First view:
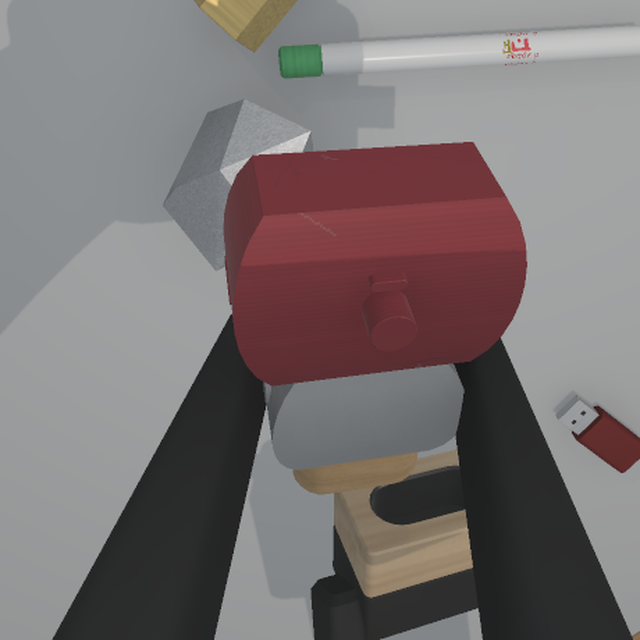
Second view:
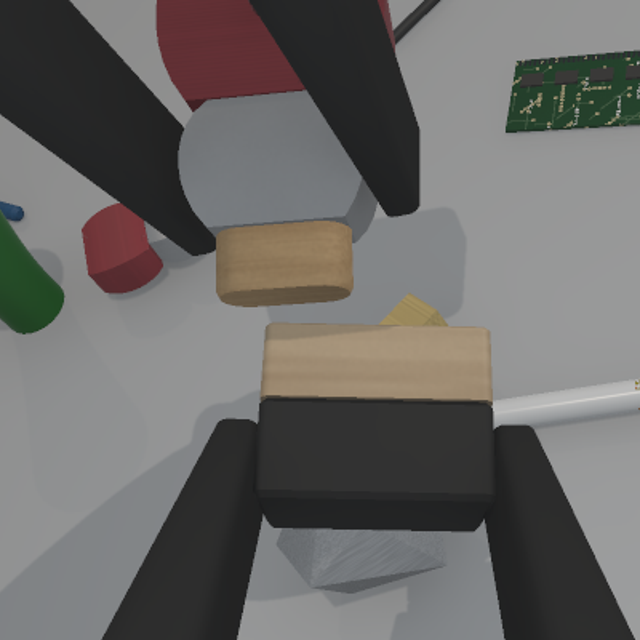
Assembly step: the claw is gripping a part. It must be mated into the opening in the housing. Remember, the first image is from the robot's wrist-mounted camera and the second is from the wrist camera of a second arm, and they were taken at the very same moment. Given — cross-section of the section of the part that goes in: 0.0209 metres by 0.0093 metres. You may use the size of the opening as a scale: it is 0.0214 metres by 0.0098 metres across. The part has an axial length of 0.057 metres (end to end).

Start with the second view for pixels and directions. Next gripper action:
Swing the part's back end 4 deg right and 12 deg farther from the camera, pivoting on its tip. Roll it 8 deg counterclockwise, as seen from its back end. Shift the part 0.014 m right and 0.002 m closer to the camera. Then push it straight in.
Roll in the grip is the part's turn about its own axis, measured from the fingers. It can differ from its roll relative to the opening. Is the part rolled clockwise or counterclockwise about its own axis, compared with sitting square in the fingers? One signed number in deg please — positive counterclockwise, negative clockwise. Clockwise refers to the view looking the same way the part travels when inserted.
14
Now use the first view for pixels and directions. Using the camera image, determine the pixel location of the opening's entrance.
(429, 493)
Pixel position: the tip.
(354, 466)
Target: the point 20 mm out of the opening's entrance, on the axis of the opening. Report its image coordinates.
(439, 405)
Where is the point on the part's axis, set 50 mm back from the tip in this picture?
(373, 226)
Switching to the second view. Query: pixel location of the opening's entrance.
(377, 352)
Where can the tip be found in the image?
(284, 296)
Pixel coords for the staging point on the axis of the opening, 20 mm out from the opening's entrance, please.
(379, 234)
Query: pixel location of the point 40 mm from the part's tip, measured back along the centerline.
(281, 54)
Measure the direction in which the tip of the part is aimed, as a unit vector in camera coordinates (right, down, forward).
[0.04, 0.98, -0.18]
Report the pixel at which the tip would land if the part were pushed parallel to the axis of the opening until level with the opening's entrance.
(280, 354)
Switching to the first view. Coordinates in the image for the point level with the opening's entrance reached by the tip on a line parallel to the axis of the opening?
(353, 507)
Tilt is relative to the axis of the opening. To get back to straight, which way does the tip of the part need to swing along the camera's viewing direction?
Toward the camera
